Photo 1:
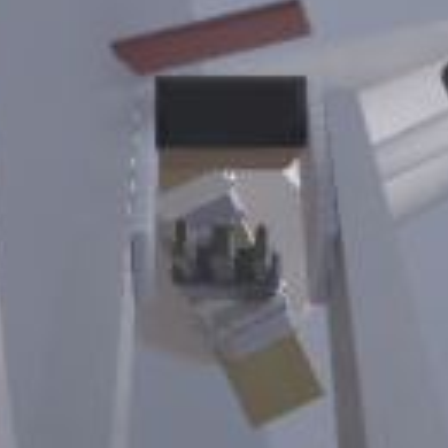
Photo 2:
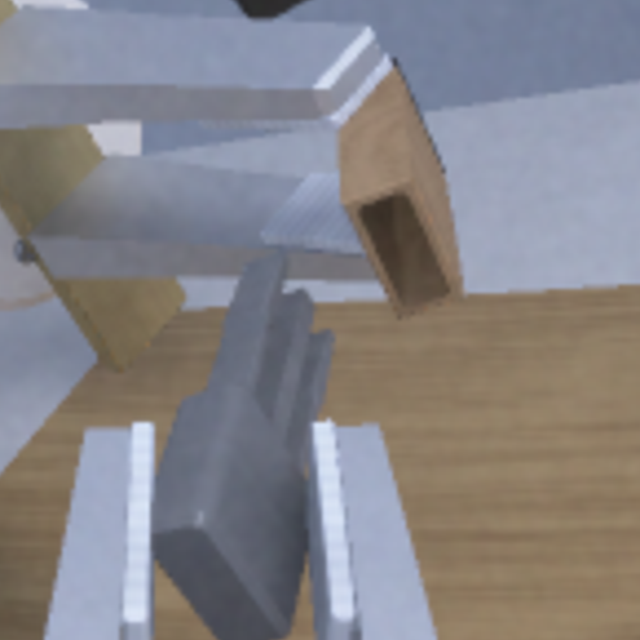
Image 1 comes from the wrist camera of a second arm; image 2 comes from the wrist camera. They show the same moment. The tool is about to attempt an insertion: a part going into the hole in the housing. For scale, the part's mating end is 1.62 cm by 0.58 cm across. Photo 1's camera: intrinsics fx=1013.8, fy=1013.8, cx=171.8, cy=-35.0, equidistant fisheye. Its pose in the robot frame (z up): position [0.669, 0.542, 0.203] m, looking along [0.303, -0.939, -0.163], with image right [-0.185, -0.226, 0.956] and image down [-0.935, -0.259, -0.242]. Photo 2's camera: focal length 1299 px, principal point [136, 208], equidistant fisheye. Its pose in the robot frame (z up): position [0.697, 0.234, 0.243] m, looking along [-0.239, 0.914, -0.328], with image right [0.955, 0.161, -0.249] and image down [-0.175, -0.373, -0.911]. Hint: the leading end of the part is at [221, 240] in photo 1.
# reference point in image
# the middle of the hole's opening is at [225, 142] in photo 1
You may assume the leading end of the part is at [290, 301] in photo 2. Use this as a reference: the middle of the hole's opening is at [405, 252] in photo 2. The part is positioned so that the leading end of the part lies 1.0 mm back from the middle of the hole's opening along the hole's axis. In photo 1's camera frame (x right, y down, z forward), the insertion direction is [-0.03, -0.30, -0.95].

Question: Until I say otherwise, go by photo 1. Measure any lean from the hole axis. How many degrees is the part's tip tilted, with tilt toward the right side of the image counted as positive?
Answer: -3°
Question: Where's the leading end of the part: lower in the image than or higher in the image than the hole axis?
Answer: Lower
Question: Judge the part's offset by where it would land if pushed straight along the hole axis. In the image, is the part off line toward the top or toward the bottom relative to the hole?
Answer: Toward the bottom
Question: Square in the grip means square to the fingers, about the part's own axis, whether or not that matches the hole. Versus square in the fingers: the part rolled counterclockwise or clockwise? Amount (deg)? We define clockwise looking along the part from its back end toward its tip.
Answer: 29° counterclockwise
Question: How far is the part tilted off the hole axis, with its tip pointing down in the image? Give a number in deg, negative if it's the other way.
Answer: -8
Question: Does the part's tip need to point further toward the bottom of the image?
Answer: Yes
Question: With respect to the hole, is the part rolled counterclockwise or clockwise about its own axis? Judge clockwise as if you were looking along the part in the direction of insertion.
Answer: Counterclockwise
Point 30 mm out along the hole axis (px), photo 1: [221, 163]
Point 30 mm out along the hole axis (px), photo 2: [421, 417]
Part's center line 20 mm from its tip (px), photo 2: [263, 407]
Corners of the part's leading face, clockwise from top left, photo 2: [244, 263], [285, 249], [335, 337], [295, 349]
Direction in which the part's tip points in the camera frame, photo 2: [0.25, -0.55, 0.80]
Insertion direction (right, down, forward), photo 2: [0.11, -0.55, 0.83]
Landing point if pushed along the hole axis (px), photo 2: [290, 296]
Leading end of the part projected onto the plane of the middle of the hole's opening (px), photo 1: [221, 240]
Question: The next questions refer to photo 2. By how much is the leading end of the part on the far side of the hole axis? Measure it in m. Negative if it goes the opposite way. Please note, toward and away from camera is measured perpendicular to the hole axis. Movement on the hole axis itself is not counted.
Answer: 0.0060
